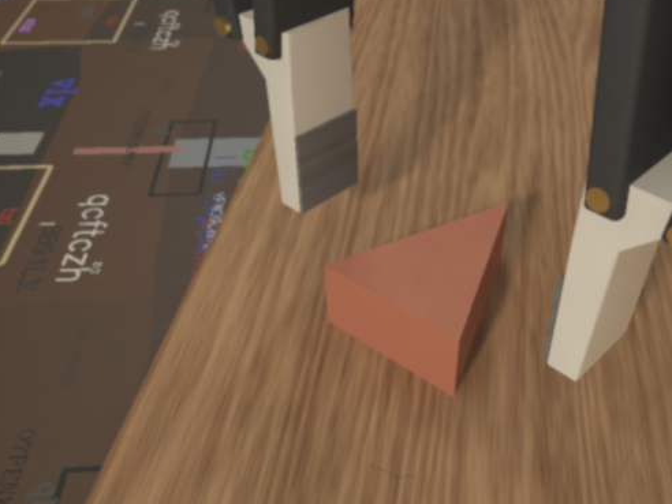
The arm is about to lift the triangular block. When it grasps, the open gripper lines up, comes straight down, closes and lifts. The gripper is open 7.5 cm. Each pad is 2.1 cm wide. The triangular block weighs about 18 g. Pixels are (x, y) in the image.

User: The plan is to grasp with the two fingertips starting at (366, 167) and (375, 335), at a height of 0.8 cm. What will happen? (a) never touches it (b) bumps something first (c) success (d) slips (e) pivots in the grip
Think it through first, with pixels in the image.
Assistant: Way in: a finger hits the triangular block at (418, 304).
Answer: b
